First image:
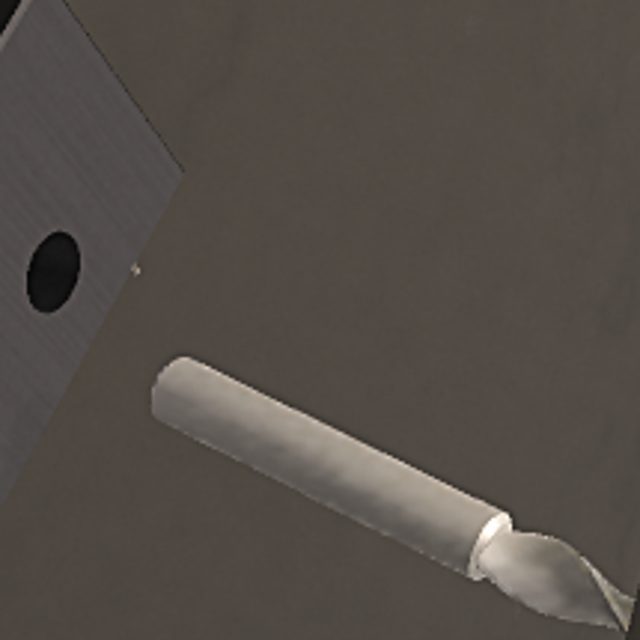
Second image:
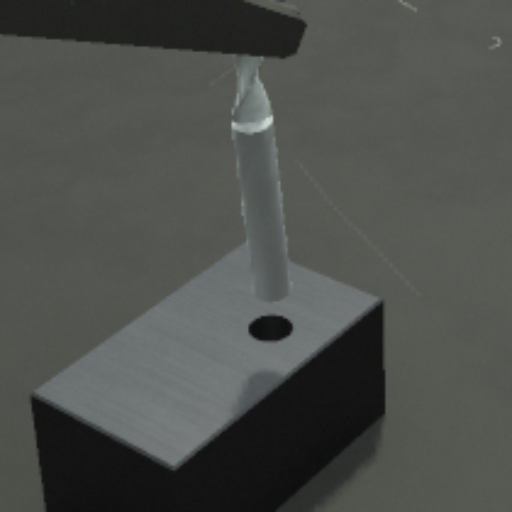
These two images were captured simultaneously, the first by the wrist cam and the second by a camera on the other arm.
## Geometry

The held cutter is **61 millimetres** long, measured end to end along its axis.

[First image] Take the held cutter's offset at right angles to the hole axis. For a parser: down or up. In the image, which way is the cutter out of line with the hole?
down

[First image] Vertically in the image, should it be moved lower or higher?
Higher

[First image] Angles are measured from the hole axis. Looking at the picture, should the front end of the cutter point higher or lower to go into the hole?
lower

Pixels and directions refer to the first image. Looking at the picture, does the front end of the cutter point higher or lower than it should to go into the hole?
higher

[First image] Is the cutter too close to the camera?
No.
